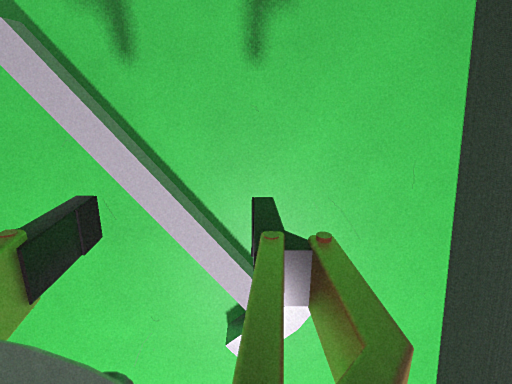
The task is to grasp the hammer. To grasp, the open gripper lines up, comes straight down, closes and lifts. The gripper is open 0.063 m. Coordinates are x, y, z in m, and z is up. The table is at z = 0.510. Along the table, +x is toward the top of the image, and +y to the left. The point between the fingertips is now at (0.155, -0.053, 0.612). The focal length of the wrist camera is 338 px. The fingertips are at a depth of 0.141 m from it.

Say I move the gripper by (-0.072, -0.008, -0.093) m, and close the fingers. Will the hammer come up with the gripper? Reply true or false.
true

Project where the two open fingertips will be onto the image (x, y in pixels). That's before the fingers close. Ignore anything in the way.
(179, 259) and (264, 259)
